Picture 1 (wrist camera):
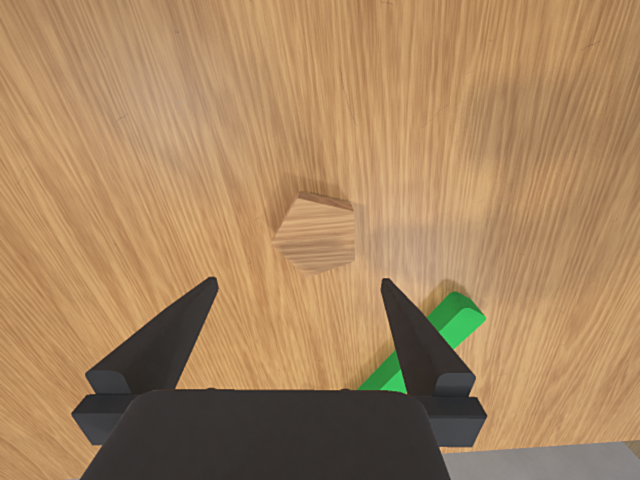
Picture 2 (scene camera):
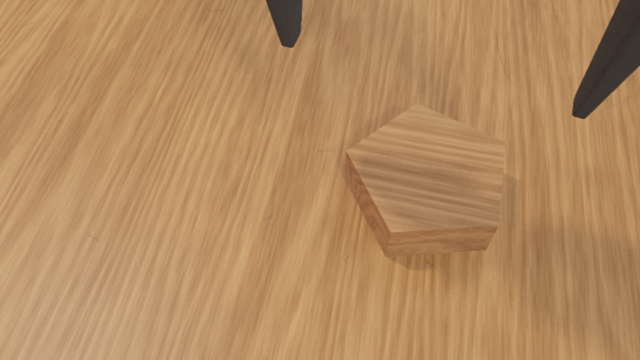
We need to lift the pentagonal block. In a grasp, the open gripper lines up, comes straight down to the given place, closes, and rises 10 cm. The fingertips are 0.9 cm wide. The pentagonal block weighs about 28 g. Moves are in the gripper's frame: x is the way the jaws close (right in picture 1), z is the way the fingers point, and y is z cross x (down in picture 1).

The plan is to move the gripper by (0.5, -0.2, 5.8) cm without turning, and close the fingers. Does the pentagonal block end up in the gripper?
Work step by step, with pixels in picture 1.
Open fingertips: (253, 233) and (371, 234)
Their height above the table: 0.9 cm
Way in: clear.
The fingers overlap it by 0.9 cm from their tips.
Width at the pads: 5.8 cm
Once gripped, the pads press on it head-on.
Weight: about 28 g
Center of mass: (316, 234), 0.3 cm horizontally from the middle of where it's gripped
The pads can hold that.
Answer: Yes.
